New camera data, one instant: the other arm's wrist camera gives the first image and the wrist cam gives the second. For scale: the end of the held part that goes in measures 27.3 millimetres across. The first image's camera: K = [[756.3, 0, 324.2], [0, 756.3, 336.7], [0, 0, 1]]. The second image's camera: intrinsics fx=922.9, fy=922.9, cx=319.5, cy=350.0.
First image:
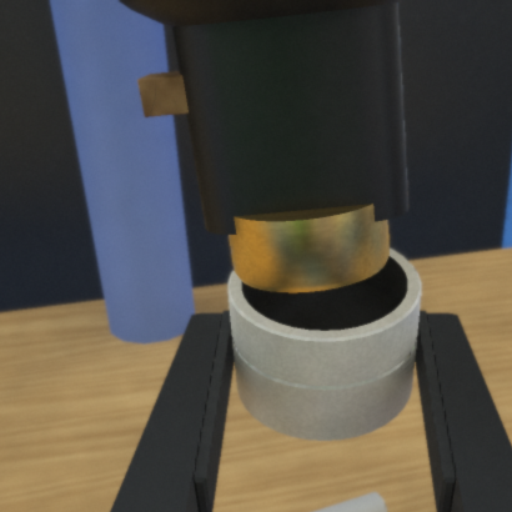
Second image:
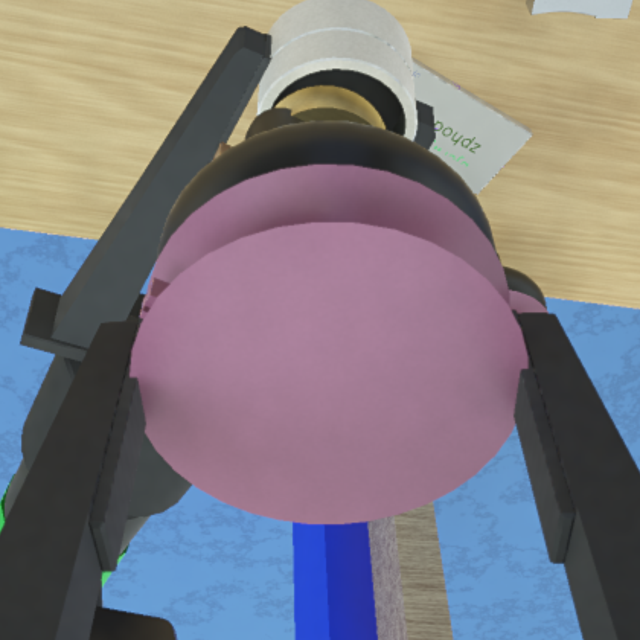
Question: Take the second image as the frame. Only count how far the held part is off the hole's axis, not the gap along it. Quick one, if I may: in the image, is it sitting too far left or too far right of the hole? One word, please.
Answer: left
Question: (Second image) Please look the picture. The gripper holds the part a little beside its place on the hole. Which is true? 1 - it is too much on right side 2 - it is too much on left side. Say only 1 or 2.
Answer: 2
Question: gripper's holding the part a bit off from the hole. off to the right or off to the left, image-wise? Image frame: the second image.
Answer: to the left
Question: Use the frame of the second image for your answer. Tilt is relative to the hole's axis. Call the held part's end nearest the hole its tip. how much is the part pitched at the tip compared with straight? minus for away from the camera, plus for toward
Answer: -14°
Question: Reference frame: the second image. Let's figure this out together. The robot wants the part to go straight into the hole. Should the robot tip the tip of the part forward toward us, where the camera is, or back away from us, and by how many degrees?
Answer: Forward toward us, 14 degrees.
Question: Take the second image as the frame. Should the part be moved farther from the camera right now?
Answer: No
